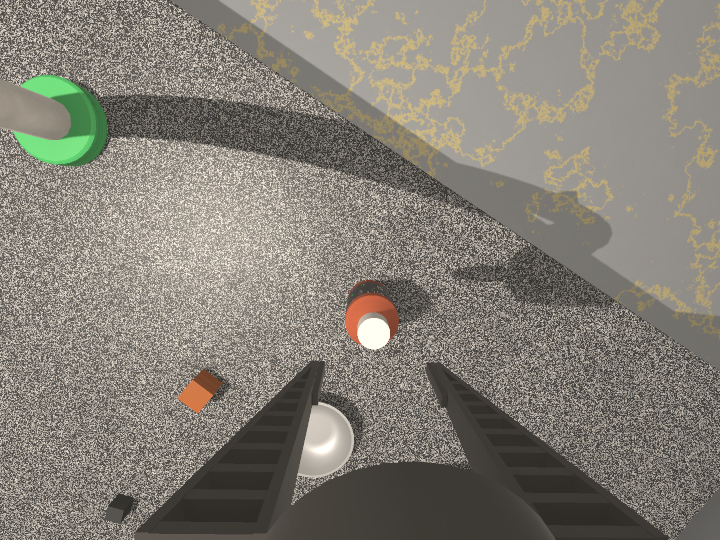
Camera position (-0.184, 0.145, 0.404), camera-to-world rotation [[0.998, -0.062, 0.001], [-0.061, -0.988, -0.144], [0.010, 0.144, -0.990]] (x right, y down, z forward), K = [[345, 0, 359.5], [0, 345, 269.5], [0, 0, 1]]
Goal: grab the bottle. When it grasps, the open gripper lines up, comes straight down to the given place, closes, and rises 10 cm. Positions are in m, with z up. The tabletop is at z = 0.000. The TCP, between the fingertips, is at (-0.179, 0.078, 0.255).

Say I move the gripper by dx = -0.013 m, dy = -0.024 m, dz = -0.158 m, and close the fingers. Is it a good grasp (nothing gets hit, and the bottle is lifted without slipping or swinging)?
No

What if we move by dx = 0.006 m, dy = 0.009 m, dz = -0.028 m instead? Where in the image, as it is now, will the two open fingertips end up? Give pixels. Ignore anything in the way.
(339, 326) and (425, 327)

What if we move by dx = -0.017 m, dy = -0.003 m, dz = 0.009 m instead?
(284, 385) and (391, 386)
